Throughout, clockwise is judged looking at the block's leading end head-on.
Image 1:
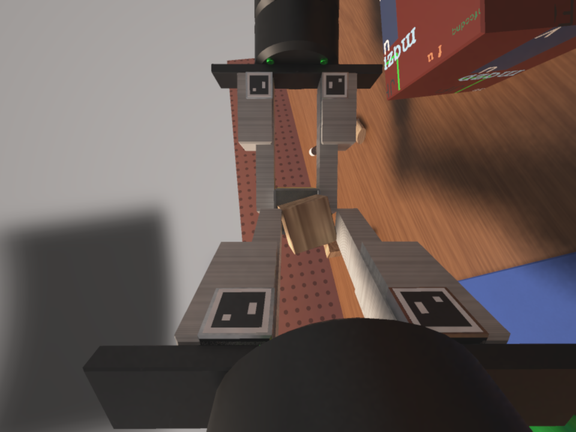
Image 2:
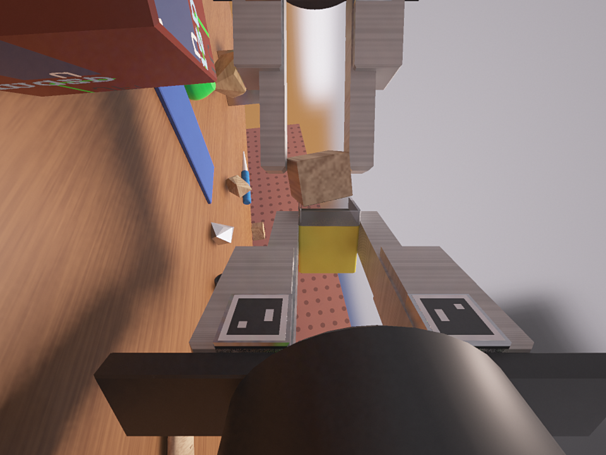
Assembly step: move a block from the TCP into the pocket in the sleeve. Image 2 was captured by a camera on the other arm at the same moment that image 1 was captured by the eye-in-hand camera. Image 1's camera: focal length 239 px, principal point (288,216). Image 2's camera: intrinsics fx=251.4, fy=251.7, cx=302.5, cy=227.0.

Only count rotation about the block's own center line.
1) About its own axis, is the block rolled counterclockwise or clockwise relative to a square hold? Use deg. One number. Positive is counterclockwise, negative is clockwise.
-16

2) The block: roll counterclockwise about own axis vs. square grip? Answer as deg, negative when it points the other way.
-16
